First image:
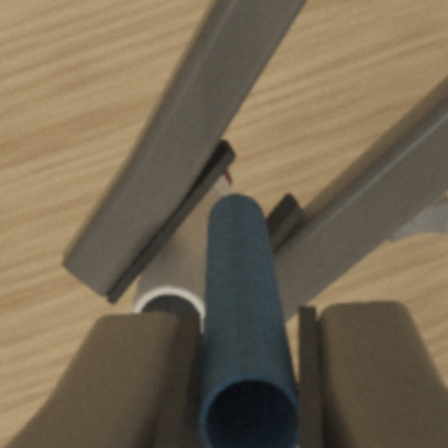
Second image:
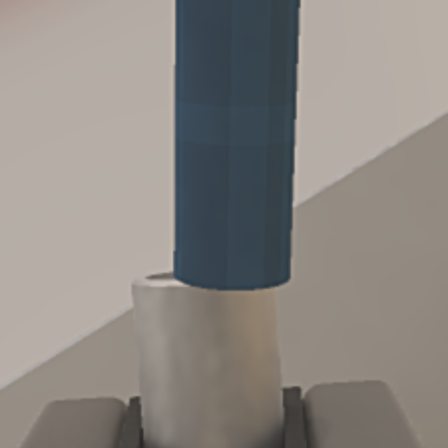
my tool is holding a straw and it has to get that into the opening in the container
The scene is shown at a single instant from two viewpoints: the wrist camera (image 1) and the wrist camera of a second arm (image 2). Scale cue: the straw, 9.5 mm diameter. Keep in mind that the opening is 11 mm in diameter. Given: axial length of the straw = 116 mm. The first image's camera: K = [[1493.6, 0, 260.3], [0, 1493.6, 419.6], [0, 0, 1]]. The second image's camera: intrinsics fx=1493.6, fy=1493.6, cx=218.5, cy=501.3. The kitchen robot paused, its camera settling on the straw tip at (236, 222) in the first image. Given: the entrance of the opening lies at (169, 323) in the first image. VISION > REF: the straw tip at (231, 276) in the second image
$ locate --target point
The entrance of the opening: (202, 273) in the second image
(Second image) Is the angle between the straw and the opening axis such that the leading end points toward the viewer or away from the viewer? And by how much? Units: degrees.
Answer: 9° away
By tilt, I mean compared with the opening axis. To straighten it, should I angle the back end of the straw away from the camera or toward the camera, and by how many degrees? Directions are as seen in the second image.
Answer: Away from the camera, 9 degrees
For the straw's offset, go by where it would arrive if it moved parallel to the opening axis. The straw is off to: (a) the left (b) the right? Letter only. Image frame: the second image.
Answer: b
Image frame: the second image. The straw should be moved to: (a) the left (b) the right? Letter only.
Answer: a
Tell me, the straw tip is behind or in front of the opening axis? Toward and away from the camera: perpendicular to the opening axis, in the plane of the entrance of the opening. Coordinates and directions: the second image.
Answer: in front
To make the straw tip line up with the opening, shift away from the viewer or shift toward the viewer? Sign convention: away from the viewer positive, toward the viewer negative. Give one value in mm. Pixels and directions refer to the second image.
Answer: 21.7
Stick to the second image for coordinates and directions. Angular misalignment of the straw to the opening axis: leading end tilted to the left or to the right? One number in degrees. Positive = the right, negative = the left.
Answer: -5
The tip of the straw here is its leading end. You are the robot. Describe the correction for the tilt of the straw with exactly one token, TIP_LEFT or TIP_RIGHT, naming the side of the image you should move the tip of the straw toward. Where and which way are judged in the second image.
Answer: TIP_RIGHT
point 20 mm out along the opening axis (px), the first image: (162, 372)
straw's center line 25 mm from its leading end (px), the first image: (238, 248)
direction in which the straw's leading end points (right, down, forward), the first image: [-0.03, -0.28, 0.96]
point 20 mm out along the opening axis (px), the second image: (187, 55)
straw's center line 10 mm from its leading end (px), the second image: (234, 150)
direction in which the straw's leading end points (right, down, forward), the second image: [-0.02, 0.92, 0.38]
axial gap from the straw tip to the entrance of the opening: 1.5 mm
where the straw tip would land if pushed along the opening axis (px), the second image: (233, 294)
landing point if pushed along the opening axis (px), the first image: (236, 219)
